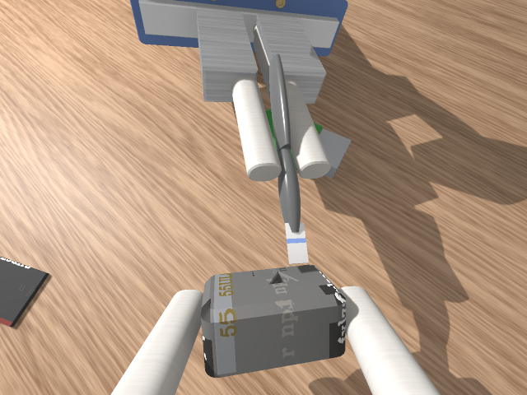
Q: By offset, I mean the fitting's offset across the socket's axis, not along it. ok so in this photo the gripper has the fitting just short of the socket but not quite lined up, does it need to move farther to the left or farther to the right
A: farther to the left
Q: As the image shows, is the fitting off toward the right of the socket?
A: Yes
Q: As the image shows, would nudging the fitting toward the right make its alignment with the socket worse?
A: Yes
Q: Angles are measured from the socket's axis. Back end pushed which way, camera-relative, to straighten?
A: Toward the camera.
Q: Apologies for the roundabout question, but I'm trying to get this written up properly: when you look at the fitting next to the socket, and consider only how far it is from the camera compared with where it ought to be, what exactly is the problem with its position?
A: It's too far from the camera
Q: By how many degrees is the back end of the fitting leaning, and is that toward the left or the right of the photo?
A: 5°, toward the left.
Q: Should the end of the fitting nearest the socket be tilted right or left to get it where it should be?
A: left
